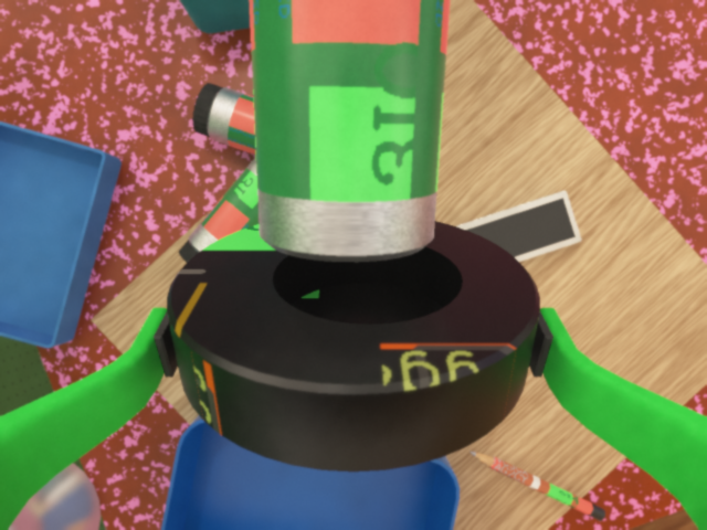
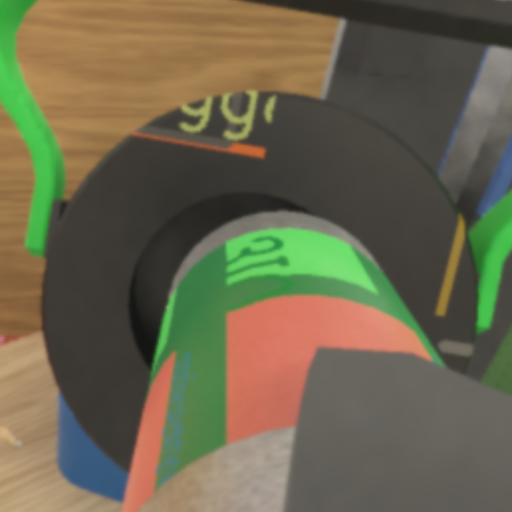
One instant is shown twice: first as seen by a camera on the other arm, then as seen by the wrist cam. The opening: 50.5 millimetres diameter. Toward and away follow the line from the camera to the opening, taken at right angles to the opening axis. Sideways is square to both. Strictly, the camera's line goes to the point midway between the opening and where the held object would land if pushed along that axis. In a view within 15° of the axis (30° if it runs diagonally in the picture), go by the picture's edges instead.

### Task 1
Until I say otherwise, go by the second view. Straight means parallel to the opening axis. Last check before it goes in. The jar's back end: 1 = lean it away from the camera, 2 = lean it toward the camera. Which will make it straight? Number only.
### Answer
2

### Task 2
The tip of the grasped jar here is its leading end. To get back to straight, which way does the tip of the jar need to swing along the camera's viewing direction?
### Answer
Away from the camera

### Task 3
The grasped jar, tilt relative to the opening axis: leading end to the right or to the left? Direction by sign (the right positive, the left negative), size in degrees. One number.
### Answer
+5.3
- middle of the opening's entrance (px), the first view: (367, 272)
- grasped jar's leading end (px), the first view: (346, 239)
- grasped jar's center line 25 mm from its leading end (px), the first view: (348, 138)
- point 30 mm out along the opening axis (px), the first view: (368, 162)
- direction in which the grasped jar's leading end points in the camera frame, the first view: [-0.02, 0.95, 0.30]
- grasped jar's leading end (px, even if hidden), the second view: (276, 313)
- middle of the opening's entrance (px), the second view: (243, 307)
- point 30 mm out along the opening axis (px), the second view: (255, 352)
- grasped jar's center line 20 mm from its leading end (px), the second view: (284, 361)
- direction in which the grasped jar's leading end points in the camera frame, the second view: [0.06, -0.32, 0.95]
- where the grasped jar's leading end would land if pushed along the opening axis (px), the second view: (270, 300)
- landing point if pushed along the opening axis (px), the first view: (346, 277)

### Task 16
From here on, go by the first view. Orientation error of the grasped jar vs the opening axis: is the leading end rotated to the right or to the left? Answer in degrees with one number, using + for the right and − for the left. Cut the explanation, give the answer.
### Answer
-0.9
